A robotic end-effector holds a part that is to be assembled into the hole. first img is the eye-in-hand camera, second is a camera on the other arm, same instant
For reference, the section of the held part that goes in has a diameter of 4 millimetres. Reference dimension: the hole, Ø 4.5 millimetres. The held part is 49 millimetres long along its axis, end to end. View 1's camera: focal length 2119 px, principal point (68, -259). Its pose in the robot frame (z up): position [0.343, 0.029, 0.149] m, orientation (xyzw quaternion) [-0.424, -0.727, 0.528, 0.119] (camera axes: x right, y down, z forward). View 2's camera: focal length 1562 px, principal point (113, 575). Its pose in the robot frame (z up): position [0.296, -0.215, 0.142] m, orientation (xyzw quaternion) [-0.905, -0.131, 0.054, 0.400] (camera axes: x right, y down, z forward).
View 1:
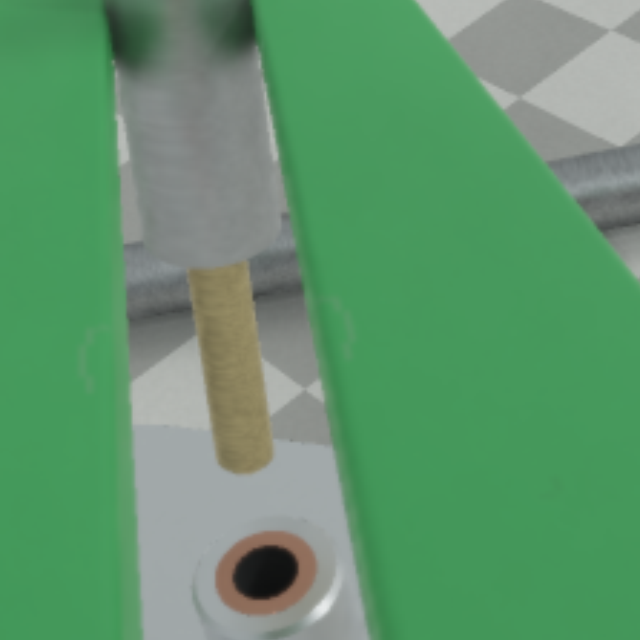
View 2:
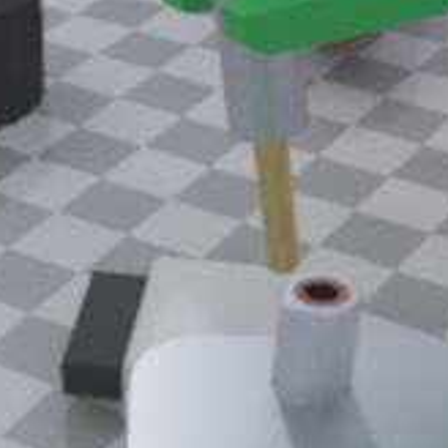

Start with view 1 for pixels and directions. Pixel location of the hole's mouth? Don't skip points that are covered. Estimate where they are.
(265, 572)
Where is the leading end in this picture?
(246, 461)
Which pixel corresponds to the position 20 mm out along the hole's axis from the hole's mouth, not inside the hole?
(189, 345)
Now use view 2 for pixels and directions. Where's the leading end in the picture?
(284, 269)
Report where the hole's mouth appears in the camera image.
(321, 292)
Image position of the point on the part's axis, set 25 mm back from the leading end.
(262, 65)
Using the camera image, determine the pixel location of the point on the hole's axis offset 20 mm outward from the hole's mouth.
(338, 140)
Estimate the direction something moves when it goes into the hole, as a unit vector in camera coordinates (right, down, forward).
[-0.01, 0.74, 0.67]
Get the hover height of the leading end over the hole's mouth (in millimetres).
4.4 mm
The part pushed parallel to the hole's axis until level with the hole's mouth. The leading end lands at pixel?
(281, 300)
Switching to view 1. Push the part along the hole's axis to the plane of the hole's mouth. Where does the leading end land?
(261, 508)
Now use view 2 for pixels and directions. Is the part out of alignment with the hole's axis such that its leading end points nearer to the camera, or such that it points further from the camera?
Nearer
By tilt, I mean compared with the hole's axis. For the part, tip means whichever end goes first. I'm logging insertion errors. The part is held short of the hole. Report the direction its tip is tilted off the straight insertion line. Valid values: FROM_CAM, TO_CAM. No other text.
TO_CAM
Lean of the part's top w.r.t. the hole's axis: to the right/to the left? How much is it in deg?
Left, 10 deg
